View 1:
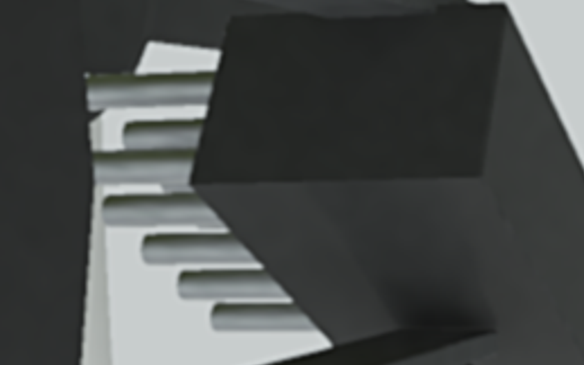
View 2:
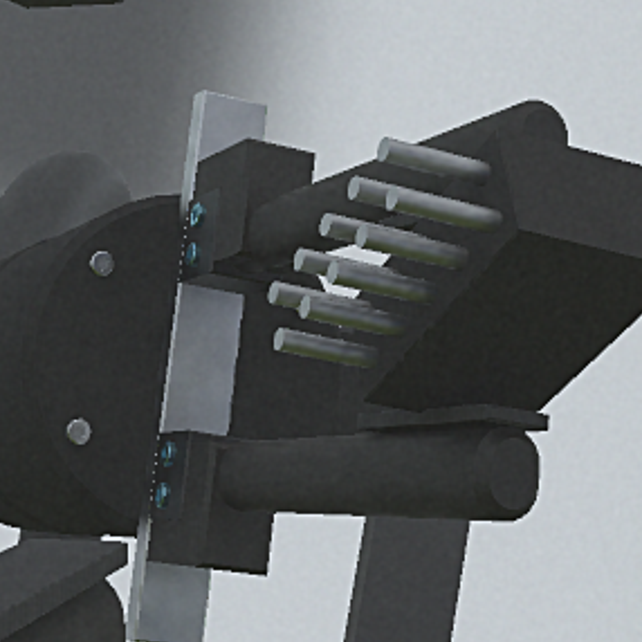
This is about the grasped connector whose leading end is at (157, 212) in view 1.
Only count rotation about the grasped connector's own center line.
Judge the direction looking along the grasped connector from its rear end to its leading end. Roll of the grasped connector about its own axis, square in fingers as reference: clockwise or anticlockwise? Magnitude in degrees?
29° clockwise
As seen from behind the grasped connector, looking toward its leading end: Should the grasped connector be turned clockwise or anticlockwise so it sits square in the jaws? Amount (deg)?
29° anticlockwise
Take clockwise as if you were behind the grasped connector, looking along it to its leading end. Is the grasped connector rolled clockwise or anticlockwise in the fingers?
Clockwise
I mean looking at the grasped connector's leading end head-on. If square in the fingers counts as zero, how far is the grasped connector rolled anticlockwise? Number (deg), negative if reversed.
29
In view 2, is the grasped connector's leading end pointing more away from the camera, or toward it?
Toward
